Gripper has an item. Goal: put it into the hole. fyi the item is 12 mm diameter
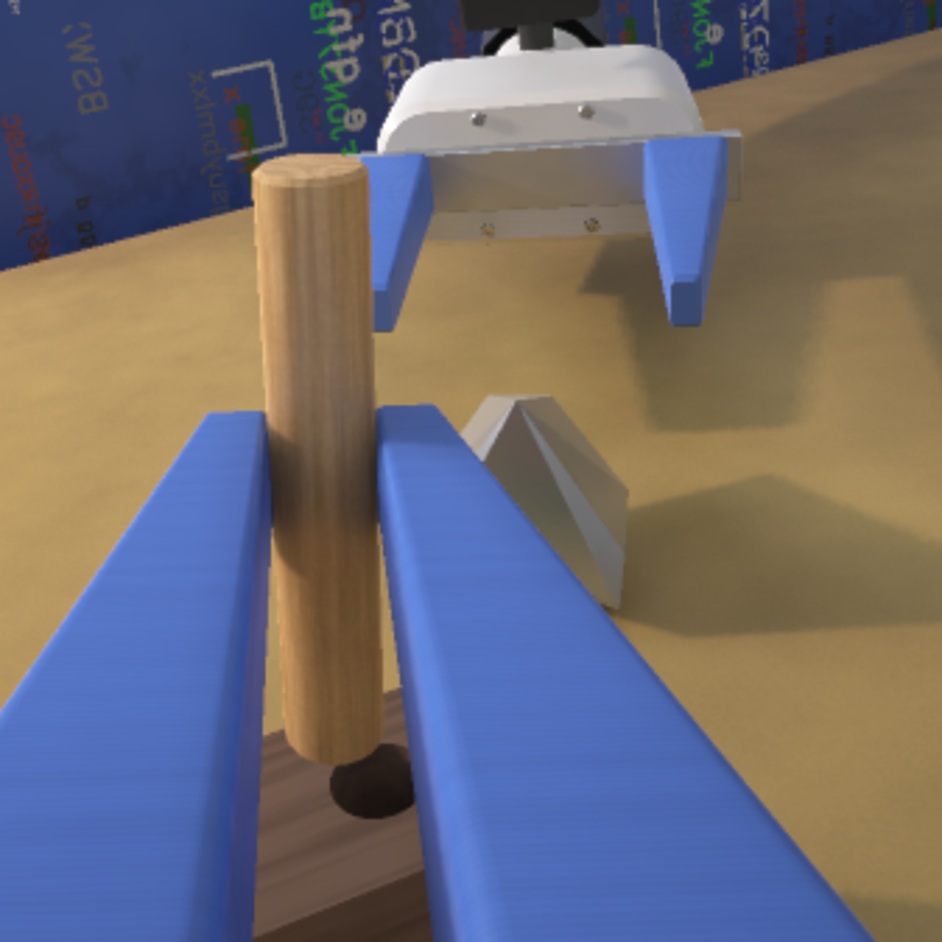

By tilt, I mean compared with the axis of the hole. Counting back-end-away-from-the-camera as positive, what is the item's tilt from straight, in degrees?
-3 degrees

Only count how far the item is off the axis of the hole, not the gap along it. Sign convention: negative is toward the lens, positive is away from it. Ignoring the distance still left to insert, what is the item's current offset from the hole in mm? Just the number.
-2.0

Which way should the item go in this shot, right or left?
It should go right.

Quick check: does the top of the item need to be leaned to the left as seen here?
Yes.
